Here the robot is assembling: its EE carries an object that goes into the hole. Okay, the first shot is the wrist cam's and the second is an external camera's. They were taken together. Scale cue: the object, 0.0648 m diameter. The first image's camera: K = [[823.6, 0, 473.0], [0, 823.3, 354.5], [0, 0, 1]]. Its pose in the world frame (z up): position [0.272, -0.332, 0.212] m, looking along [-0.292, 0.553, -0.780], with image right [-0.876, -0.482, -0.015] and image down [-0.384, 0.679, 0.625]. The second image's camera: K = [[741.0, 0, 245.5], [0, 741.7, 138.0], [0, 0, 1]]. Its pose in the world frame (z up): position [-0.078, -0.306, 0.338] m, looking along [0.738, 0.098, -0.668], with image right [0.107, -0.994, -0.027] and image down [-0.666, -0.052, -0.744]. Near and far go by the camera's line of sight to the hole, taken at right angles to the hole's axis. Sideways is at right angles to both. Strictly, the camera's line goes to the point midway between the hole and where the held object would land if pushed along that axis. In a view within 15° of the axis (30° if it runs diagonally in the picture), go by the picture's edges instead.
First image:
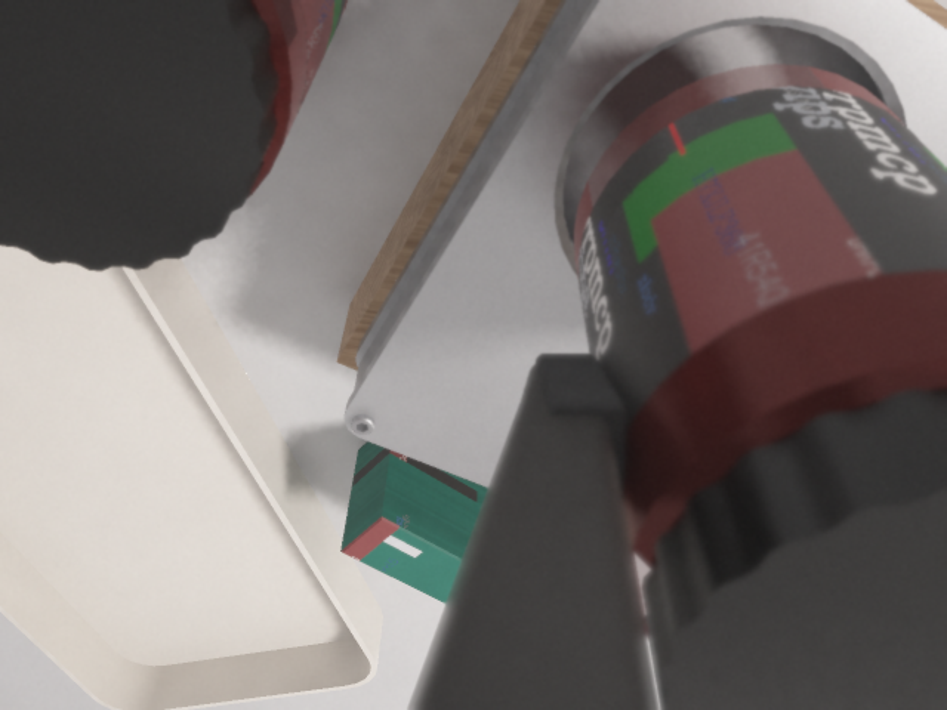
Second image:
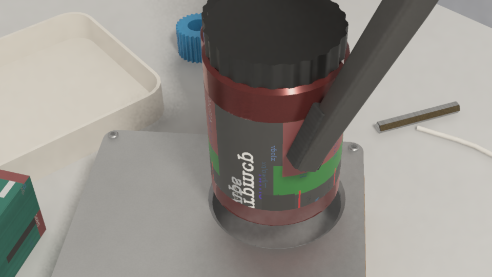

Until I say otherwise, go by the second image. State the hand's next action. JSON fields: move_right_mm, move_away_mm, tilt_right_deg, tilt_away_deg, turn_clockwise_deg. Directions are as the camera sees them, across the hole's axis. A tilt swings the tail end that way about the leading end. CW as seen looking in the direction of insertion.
{"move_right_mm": 0.6, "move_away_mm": 0.1, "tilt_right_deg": 0, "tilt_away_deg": 0, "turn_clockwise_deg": 0}
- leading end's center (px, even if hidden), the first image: (737, 225)
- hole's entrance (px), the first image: (726, 195)
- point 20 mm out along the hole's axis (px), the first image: (750, 245)
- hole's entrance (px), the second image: (276, 195)
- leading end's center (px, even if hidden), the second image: (275, 180)
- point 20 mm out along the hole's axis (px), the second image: (276, 168)
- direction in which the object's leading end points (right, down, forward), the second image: [0.03, 0.74, 0.67]
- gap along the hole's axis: 11.3 mm
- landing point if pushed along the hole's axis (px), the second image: (275, 195)
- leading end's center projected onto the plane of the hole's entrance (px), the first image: (725, 197)
